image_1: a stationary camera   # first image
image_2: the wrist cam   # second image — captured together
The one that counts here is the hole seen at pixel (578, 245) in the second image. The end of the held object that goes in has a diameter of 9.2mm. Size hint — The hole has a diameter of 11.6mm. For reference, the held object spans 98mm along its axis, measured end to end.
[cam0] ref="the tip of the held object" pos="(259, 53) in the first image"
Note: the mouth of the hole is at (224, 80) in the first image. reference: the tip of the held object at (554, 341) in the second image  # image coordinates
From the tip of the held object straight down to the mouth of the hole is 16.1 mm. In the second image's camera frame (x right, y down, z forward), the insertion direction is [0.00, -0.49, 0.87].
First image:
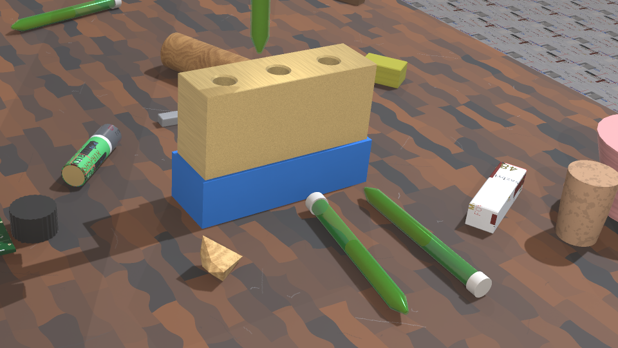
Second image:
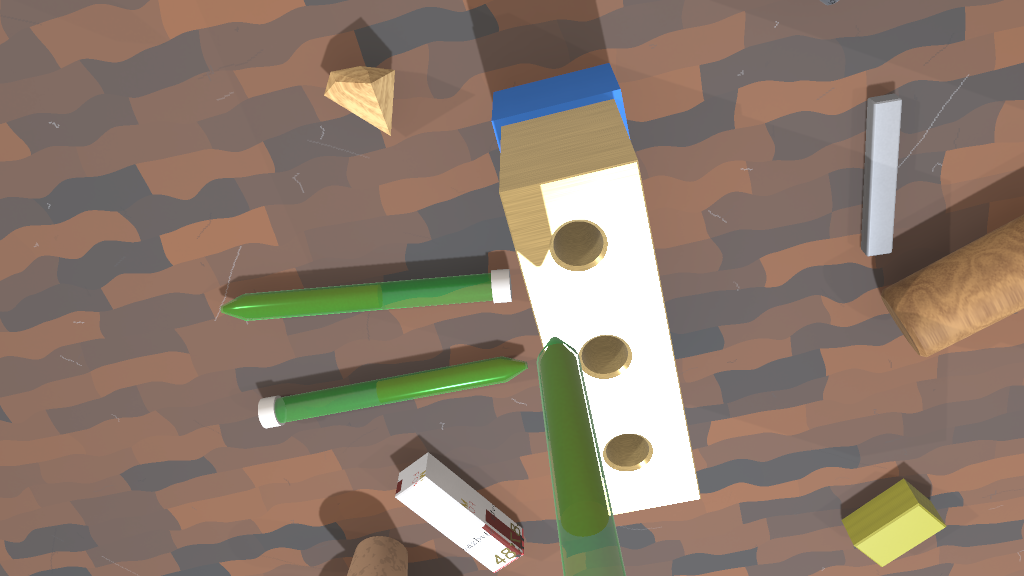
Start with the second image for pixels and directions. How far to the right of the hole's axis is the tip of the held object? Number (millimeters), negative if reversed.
-7.9
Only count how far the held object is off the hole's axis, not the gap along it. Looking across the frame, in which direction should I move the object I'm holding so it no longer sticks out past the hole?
To the right.
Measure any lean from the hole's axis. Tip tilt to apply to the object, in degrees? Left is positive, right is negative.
-3°
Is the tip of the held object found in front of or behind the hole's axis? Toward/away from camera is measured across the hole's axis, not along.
behind
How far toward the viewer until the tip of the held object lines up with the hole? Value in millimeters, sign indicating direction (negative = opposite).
14.6
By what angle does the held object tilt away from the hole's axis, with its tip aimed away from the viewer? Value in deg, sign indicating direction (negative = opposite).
1
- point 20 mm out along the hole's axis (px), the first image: (225, 42)
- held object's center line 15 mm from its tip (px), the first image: (260, 23)
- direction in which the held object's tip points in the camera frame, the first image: [-0.05, 0.87, 0.48]
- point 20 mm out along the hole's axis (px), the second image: (585, 289)
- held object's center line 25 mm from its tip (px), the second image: (566, 409)
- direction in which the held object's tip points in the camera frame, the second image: [-0.04, -0.47, 0.88]
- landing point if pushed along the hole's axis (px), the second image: (551, 304)
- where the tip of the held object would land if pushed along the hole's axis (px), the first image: (257, 82)
